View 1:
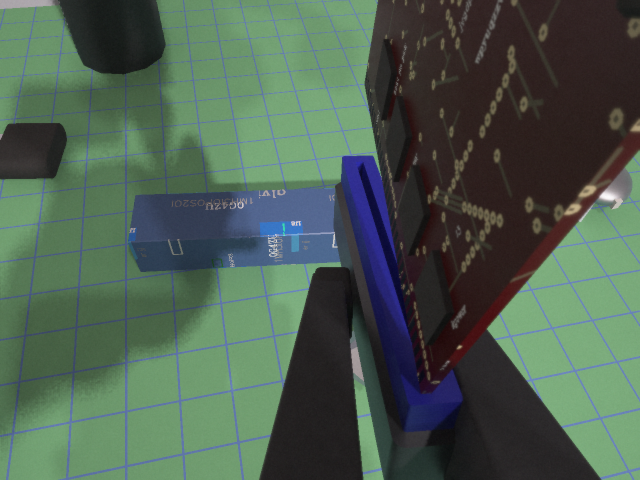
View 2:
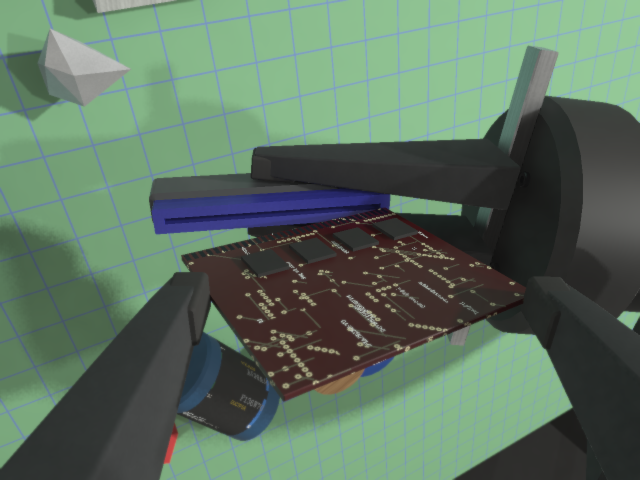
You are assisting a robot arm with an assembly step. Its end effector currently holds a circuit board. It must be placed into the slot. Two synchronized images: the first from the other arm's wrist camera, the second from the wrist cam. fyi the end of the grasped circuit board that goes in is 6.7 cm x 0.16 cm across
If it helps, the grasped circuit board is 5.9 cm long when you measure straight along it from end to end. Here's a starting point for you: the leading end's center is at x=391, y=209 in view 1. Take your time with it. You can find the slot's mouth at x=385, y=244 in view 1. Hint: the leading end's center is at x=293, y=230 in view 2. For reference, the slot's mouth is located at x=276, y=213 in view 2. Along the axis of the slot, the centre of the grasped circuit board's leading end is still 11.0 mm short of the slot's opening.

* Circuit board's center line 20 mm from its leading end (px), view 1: x=415, y=128
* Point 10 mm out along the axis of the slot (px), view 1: x=391, y=203
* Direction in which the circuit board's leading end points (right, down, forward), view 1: [-0.06, 0.53, 0.84]
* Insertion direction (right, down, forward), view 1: [-0.02, 0.78, 0.63]
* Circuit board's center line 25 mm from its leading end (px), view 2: x=340, y=268
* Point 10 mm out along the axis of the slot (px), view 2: x=281, y=227
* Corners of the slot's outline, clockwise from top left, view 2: x=167, y=218, x=377, y=203, x=377, y=209, x=168, y=224
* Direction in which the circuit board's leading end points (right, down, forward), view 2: [-0.52, -0.41, 0.75]
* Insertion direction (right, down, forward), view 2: [-0.21, -0.47, 0.86]
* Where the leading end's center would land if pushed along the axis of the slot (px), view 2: x=287, y=215
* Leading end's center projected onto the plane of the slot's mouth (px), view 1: x=385, y=256
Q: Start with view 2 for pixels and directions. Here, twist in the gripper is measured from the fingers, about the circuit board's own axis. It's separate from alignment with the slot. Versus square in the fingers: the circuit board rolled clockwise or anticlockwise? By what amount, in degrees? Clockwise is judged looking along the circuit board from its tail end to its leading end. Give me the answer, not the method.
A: Clockwise, 0.2°
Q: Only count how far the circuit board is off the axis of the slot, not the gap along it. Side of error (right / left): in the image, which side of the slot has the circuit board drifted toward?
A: Right
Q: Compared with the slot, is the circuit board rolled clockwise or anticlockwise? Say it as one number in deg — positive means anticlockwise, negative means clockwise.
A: -0.5
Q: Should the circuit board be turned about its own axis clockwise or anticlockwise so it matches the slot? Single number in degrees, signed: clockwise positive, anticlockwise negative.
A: -0.5
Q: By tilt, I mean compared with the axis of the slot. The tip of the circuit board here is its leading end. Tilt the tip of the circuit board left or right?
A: Right
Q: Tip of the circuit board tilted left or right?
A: Left
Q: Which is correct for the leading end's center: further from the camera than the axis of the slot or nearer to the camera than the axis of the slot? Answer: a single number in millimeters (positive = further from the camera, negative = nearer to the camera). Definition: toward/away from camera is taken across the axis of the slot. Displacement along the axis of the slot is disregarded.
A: 1.7
